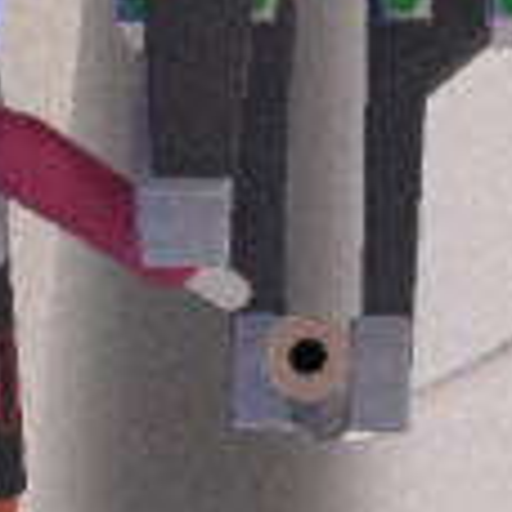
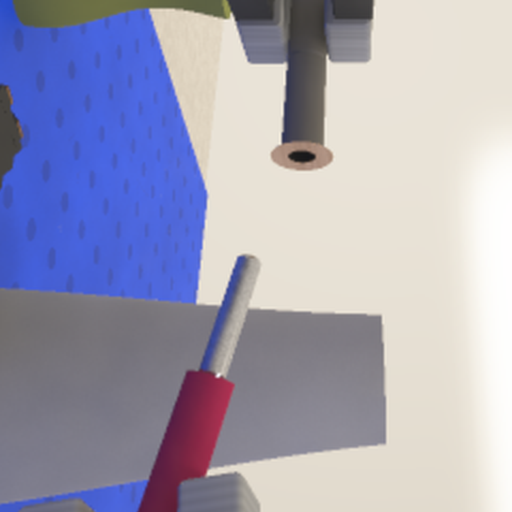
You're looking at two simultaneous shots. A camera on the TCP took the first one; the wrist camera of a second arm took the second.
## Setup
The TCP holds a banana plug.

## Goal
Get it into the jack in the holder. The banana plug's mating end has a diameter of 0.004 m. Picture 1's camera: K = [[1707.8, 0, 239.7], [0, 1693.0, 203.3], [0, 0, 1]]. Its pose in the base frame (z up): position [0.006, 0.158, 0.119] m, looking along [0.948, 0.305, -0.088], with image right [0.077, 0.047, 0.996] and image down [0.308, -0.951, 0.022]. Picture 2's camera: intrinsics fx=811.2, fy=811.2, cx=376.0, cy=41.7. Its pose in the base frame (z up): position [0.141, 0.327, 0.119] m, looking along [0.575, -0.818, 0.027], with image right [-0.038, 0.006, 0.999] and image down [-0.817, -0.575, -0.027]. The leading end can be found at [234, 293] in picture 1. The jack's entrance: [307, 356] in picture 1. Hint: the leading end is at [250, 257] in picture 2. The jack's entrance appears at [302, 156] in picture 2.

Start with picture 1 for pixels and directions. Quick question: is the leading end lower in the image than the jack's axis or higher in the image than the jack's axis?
higher

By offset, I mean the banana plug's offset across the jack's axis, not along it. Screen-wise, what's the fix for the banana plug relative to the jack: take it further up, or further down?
Take it further down on the screen.

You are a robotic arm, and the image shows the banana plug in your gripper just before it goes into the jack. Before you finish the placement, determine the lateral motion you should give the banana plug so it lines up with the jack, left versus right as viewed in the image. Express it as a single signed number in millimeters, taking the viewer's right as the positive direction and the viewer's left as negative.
+6.7 mm

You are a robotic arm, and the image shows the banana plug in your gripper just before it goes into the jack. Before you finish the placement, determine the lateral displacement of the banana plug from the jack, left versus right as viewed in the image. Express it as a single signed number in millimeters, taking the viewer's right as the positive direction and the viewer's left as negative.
-6.7 mm

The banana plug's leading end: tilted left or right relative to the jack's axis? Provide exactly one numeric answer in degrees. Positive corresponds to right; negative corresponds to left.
14

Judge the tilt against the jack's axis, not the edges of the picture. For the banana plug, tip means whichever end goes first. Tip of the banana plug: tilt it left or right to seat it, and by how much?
Left by 14°

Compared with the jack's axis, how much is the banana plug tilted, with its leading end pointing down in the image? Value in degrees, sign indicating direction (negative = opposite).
-1

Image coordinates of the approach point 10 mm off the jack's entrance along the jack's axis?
[301, 337]

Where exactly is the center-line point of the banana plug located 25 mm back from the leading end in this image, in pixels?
[144, 235]

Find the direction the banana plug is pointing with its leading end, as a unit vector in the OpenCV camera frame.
[0.35, 0.27, 0.90]

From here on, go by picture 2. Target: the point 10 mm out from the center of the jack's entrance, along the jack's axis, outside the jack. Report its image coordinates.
[299, 211]

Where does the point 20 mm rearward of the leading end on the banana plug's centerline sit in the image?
[205, 393]

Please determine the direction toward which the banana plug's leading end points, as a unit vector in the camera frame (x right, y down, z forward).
[0.23, -0.81, 0.54]

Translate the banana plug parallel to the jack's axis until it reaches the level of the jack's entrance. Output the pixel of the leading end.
[260, 149]

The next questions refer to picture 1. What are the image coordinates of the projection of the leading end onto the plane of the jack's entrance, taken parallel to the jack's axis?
[251, 333]

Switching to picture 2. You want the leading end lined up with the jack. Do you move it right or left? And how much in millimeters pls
7.1 mm right

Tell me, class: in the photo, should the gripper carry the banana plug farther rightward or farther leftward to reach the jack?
It should carry it farther rightward.

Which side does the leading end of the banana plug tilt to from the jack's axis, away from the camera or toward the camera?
toward
